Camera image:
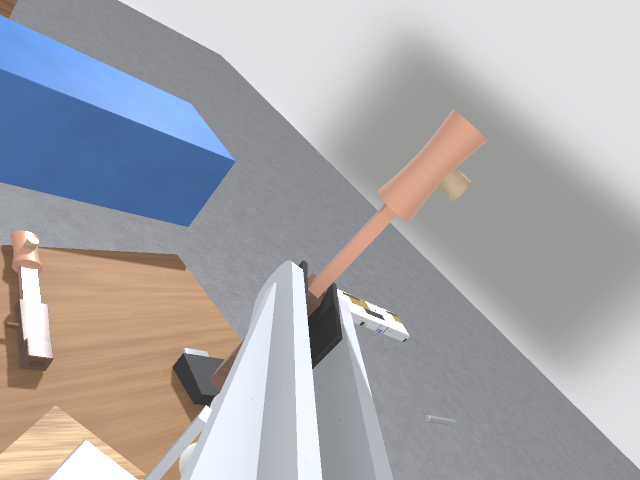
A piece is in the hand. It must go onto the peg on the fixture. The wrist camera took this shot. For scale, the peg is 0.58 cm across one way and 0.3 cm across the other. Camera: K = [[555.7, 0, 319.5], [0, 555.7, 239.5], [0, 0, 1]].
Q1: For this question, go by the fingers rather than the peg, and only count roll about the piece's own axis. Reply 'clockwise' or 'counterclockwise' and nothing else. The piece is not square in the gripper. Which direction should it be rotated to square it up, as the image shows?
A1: counterclockwise
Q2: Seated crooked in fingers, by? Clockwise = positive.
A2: +15°
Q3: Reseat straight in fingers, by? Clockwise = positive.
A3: -15°
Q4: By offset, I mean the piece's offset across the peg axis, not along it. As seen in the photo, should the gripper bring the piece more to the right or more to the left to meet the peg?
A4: It should bring it more to the right.
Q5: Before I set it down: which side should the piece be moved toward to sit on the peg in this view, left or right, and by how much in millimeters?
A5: Right, 1 millimeter
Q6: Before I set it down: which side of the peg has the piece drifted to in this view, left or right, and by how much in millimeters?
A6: Left, 1 millimeter
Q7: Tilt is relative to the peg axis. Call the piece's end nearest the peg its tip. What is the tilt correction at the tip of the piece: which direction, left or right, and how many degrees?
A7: Right, 3°
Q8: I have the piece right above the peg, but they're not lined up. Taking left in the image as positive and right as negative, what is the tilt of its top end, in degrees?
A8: -3°
